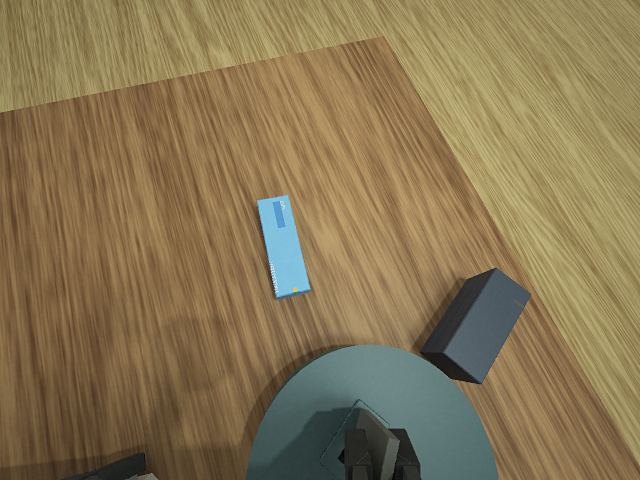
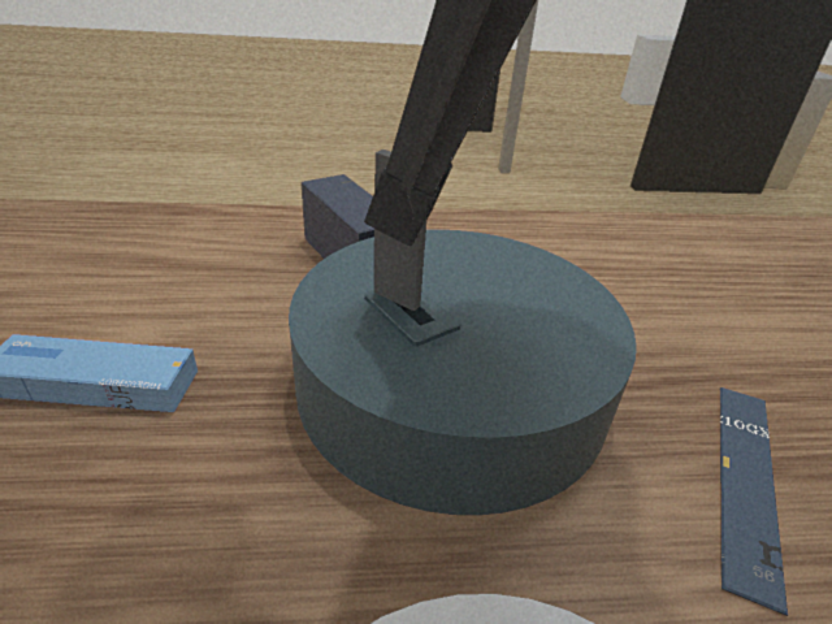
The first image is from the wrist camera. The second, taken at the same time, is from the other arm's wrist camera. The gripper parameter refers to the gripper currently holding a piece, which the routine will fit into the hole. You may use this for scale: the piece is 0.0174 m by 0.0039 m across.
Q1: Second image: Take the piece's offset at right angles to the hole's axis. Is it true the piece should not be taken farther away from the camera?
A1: Yes

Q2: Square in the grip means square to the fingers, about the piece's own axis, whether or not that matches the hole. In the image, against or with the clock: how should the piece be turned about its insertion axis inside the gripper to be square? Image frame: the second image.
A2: against the clock

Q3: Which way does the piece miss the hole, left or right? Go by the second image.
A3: left

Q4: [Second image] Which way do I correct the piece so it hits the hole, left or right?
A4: right

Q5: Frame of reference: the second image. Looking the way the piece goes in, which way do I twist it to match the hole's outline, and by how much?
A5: Clockwise, 21°
